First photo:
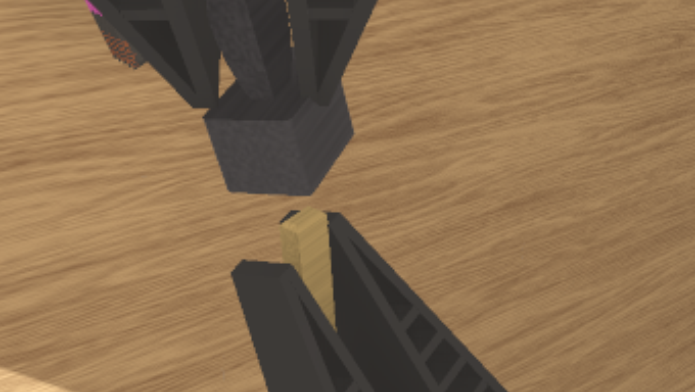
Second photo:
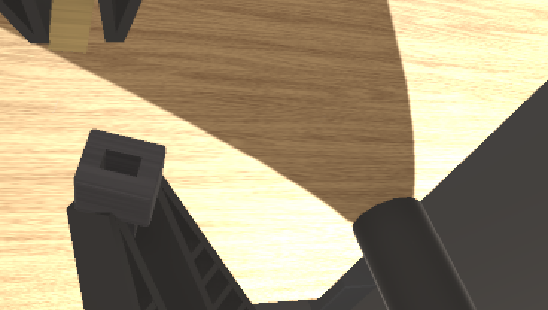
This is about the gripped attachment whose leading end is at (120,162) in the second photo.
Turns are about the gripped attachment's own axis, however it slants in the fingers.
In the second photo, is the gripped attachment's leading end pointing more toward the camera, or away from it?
Toward

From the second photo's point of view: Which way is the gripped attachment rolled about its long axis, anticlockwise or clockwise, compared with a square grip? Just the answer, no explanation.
Anticlockwise
